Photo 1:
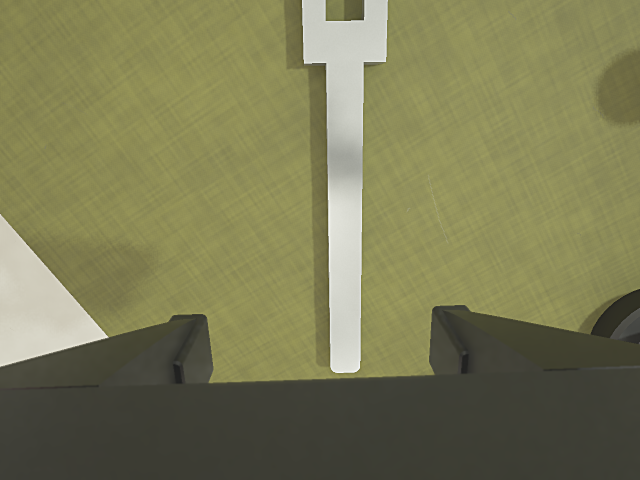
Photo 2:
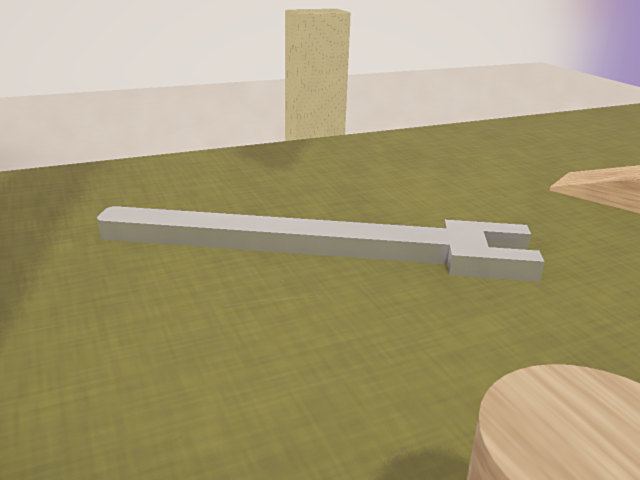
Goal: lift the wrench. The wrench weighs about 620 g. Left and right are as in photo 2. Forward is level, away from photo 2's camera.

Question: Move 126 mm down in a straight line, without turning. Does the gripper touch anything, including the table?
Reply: No.
